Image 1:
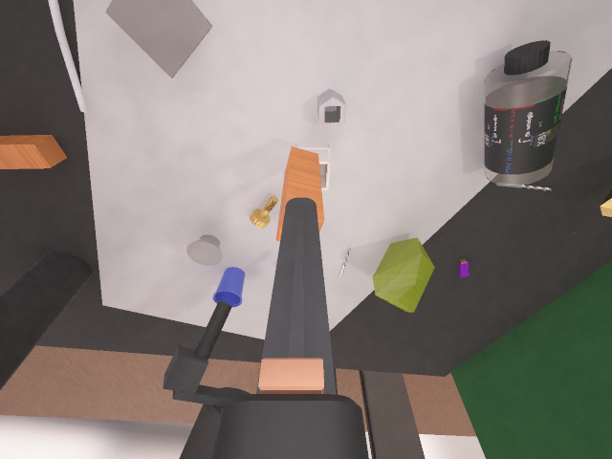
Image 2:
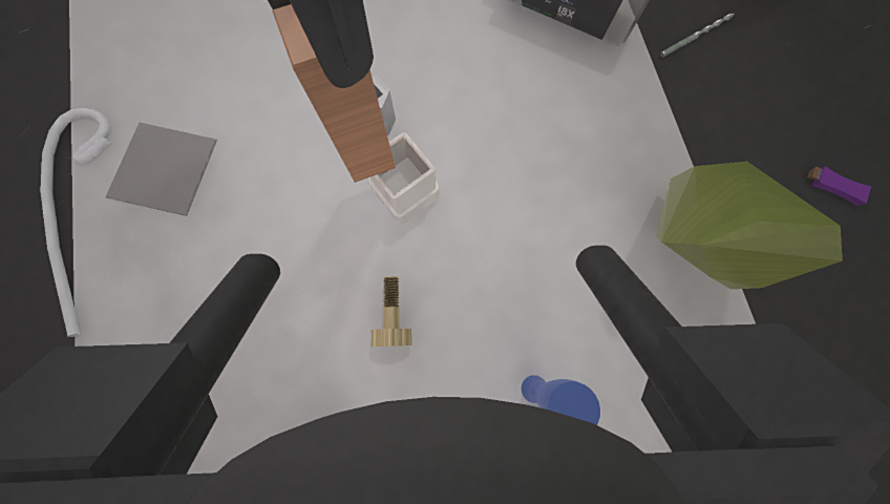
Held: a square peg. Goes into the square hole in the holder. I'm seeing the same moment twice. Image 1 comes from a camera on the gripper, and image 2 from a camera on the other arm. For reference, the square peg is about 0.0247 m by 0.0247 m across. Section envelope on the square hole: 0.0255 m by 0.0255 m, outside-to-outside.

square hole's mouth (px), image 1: [313, 176]
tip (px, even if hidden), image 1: [301, 162]
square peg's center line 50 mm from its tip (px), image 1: [300, 191]
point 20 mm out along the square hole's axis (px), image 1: [313, 187]
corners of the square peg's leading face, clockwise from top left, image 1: [292, 147], [317, 154], [309, 176], [286, 170]
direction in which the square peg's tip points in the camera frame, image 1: [0.00, -0.65, 0.76]
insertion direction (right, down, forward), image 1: [0.00, -0.65, 0.76]
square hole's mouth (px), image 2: [399, 164]
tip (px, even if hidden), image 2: [368, 157]
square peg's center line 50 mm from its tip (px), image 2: [348, 106]
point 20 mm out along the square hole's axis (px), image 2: [395, 148]
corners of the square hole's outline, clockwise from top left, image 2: [368, 161], [403, 136], [430, 168], [394, 194]
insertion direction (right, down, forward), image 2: [-0.01, 0.22, 0.97]
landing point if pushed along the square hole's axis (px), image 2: [368, 157]
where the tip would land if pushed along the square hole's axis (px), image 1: [301, 162]
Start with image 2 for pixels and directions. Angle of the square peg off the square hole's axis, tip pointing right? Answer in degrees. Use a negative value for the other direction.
-0.1
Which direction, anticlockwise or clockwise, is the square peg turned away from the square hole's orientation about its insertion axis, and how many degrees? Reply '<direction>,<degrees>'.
clockwise,16.2
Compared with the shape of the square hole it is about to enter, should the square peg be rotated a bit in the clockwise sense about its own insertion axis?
No
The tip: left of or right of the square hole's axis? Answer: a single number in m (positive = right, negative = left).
-0.016
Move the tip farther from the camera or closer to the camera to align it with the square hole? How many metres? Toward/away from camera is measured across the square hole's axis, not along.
closer, 0.010 m
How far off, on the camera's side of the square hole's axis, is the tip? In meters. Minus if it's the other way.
-0.010
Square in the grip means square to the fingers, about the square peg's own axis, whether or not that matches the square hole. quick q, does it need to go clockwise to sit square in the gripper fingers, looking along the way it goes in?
no
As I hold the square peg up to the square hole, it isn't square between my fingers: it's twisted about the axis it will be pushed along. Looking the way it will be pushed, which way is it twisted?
Clockwise
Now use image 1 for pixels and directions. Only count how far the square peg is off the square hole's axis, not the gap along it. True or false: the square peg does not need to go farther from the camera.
False
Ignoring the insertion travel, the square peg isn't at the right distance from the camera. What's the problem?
It's too close to the camera.
